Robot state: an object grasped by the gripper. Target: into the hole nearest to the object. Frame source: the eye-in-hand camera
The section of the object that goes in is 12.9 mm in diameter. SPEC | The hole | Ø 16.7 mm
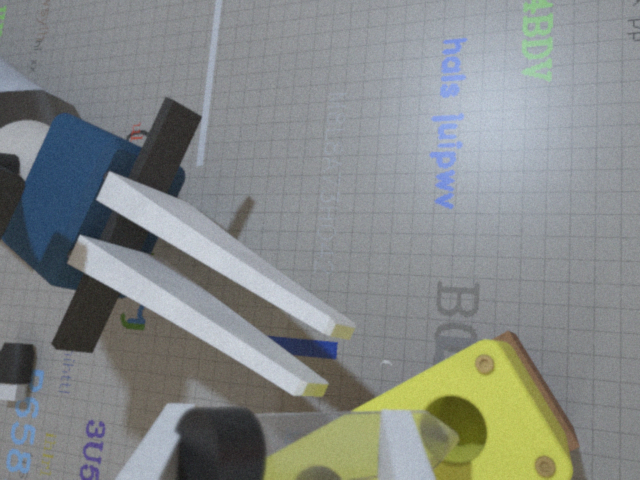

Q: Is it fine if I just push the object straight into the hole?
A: No. Tilt the object's rear end 27.8° right and 2.8° toward the bottom of the picture, pivoting on its tip. Shift the object 2.0 mm left. Then guide it straight in.
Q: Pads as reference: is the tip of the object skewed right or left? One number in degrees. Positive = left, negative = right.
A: -48.5
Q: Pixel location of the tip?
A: (453,438)
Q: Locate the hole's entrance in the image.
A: (452,430)
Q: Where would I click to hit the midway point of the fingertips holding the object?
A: (289,435)
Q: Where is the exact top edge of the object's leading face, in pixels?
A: (452,430)
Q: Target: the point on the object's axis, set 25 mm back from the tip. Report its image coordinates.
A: (377,444)
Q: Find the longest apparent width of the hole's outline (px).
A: 71
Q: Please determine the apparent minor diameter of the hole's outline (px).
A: 65
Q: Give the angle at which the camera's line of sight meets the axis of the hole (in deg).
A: 11.4
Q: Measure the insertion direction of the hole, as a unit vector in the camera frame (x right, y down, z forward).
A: [0.36, 0.17, 0.92]
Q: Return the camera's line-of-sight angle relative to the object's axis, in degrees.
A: 36.8
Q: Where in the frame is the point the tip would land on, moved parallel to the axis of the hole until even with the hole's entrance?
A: (460,430)
